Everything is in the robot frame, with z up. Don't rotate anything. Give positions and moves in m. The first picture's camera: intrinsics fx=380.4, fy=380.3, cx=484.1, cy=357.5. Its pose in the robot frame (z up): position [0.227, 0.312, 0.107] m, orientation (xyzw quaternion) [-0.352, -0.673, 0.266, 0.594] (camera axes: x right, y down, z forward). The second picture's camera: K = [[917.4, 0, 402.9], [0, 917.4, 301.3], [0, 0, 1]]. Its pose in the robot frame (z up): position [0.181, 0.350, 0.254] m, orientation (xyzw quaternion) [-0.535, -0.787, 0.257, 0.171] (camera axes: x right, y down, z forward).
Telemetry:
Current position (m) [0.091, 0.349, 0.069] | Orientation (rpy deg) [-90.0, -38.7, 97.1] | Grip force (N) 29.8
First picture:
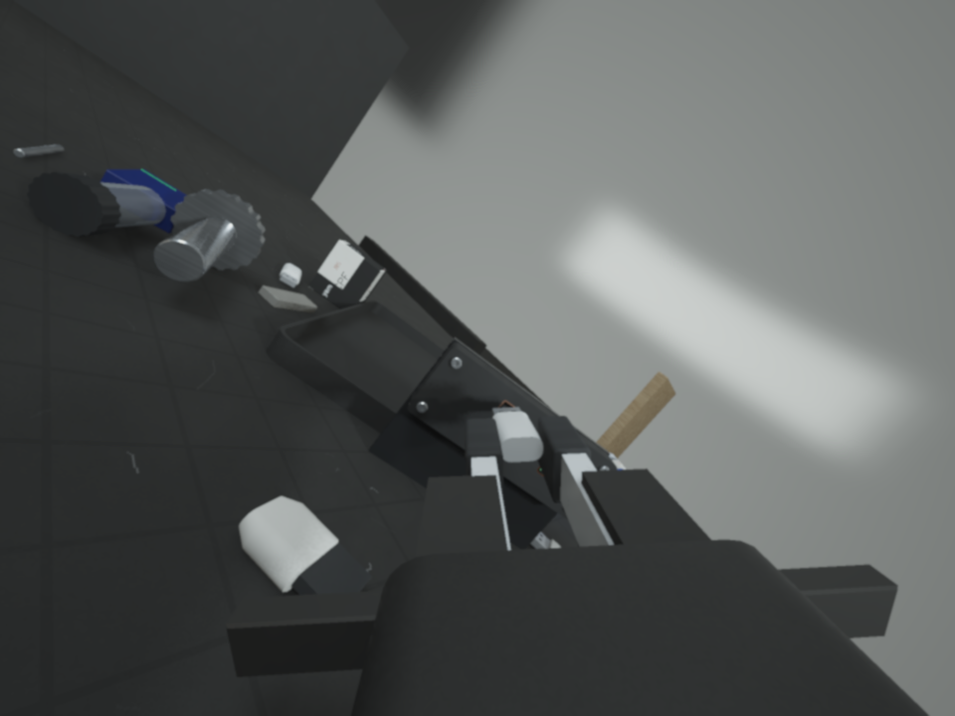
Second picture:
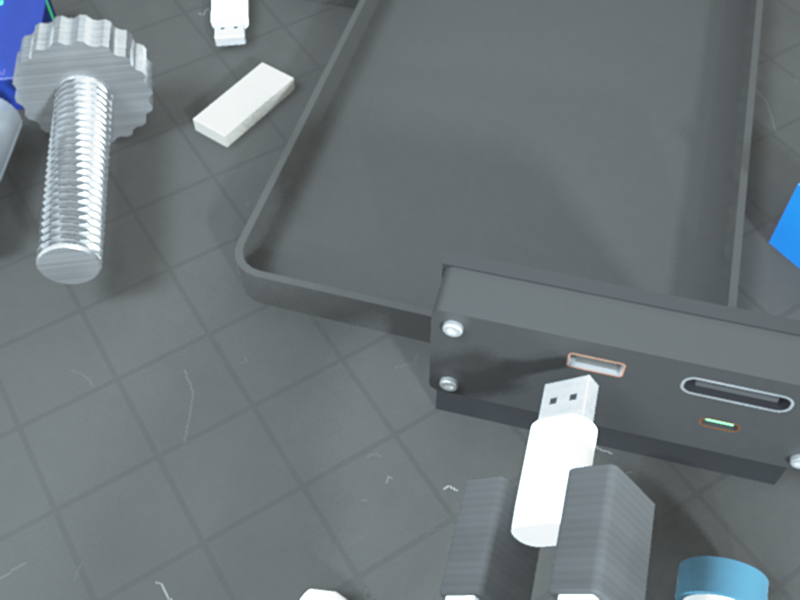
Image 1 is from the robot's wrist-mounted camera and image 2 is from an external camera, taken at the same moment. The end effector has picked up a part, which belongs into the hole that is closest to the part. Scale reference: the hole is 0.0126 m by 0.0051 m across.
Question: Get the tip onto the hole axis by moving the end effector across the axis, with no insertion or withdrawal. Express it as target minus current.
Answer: [-0.001, 0.005, 0.000]
